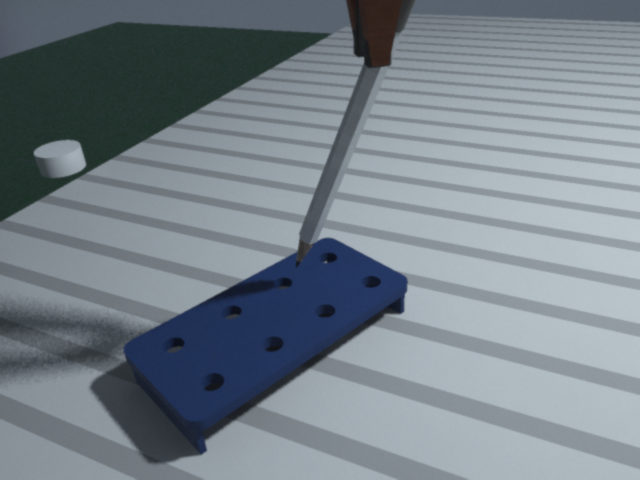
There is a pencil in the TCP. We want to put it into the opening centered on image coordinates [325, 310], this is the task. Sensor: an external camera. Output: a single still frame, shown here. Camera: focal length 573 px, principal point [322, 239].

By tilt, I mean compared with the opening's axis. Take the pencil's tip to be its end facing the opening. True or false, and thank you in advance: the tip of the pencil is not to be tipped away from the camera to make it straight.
True

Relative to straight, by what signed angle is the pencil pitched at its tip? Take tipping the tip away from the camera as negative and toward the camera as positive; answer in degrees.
-10°

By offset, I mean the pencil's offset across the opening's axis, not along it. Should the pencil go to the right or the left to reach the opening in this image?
The right

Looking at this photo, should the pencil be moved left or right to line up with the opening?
It should be moved right.

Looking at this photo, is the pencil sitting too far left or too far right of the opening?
It's sitting too far left.

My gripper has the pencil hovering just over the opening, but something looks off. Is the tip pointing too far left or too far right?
Too far left.

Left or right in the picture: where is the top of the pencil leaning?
Right

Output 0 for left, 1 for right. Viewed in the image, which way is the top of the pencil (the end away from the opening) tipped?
1

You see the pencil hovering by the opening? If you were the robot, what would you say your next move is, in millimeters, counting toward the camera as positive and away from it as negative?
+25.8 mm
